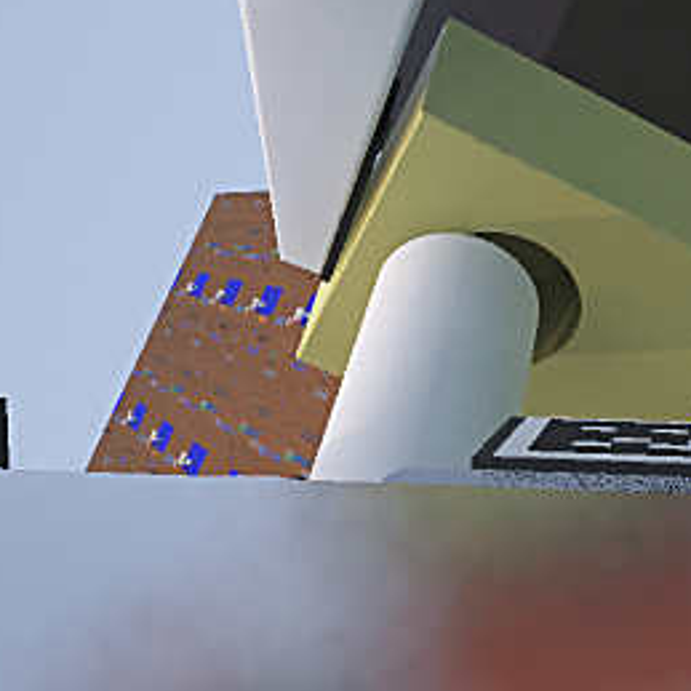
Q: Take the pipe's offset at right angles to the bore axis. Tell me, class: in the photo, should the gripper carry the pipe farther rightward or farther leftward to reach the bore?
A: It should carry it farther rightward.

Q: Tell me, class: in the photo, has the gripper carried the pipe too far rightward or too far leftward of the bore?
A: It has carried it too far leftward.

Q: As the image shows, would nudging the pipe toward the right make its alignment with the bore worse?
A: No
